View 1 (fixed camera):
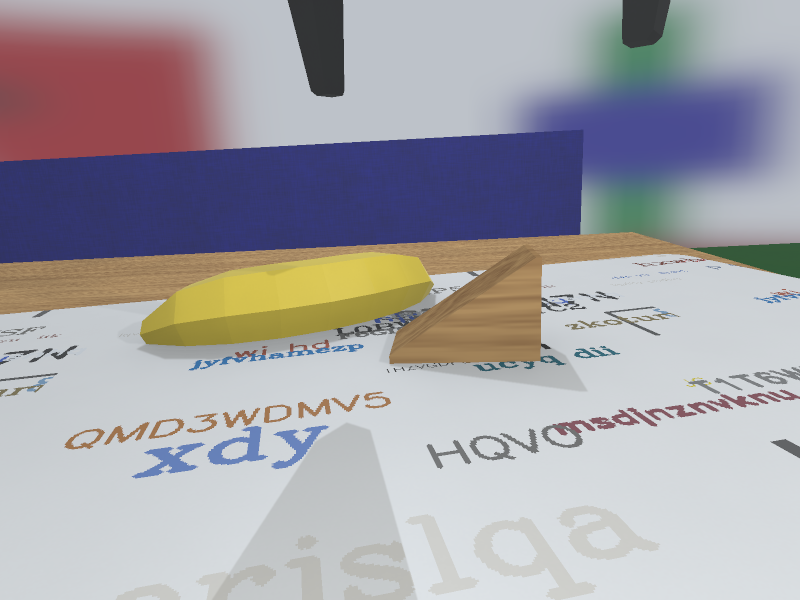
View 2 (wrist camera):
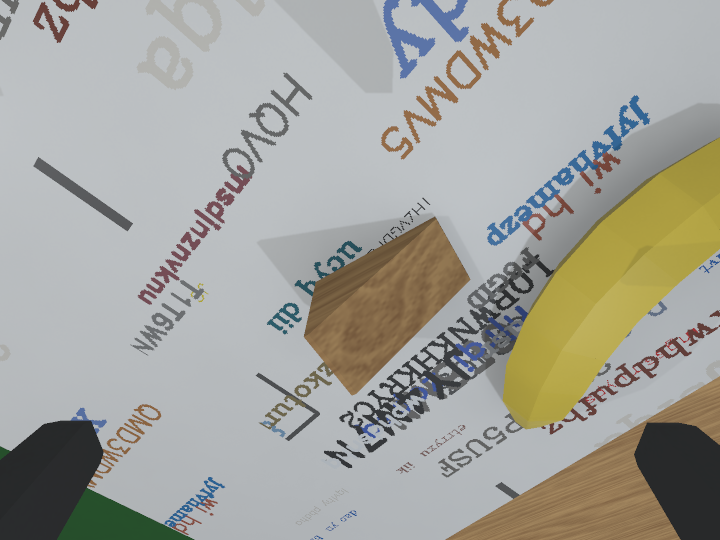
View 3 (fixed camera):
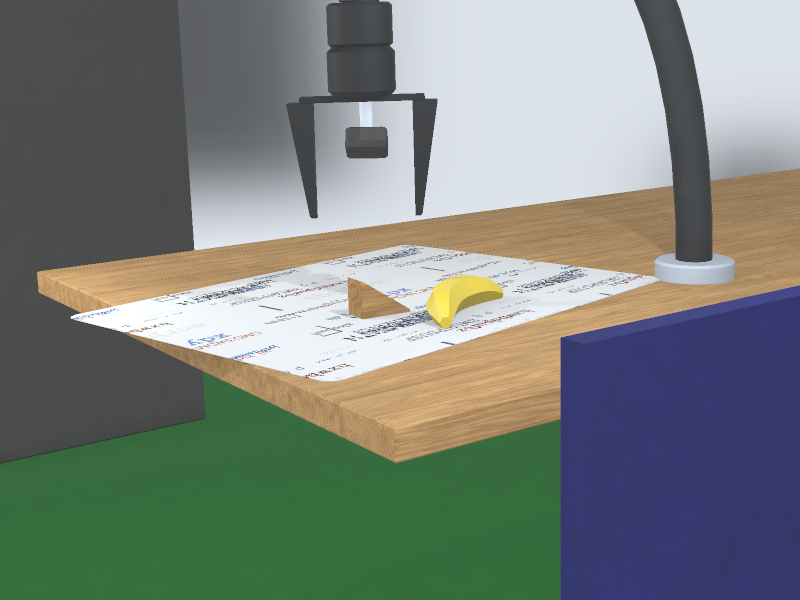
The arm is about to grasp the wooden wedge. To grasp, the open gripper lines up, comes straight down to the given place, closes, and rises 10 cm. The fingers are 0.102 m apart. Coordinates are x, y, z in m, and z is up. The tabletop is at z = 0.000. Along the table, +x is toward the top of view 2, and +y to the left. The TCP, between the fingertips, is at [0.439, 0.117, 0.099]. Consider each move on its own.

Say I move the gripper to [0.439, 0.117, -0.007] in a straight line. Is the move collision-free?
No

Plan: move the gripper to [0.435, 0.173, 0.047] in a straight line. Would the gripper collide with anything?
No

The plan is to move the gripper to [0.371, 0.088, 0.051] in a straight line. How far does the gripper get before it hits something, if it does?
All the way

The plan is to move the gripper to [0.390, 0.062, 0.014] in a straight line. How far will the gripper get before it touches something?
About 0.081 m
